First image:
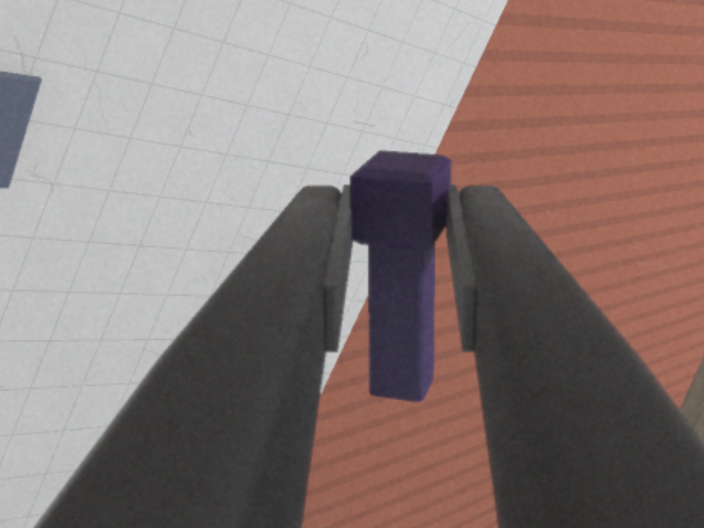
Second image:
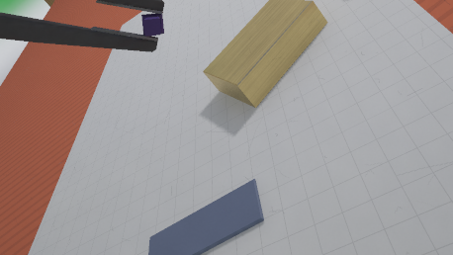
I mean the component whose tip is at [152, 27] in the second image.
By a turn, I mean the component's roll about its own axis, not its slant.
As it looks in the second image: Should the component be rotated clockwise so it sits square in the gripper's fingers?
Yes
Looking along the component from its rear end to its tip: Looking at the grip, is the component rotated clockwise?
Yes
